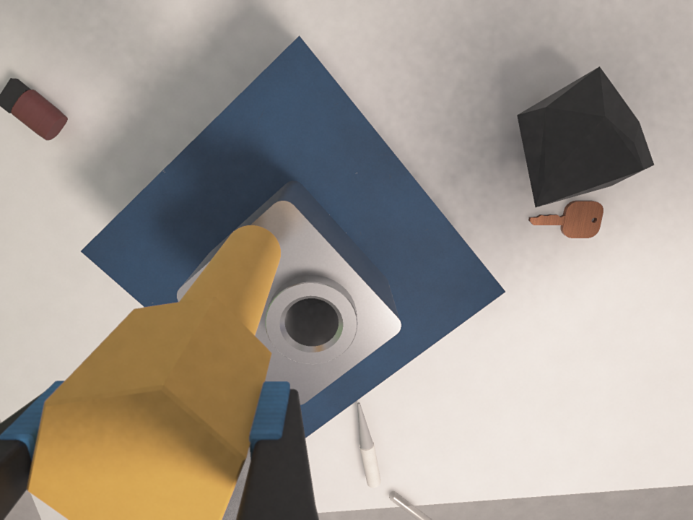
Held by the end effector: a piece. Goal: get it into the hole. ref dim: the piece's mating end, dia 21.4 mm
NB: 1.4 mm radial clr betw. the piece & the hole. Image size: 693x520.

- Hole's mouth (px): (311, 324)
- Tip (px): (253, 252)
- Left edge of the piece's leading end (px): (225, 244)
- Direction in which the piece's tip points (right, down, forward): [-0.03, -0.34, 0.94]
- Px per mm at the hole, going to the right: 2.2
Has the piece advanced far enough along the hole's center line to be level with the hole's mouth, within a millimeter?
No
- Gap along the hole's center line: 12.1 mm
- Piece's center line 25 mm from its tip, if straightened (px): (240, 275)
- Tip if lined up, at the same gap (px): (310, 338)
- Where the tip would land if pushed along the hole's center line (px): (258, 242)
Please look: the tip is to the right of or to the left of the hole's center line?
Left
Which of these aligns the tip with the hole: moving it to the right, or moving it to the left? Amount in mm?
30.9 mm right
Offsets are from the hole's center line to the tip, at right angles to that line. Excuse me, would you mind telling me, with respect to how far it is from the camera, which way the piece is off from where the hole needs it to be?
Too near the camera
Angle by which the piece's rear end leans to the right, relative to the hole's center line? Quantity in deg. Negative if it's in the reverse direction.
0
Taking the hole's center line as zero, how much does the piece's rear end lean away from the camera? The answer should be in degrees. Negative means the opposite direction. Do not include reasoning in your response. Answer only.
0
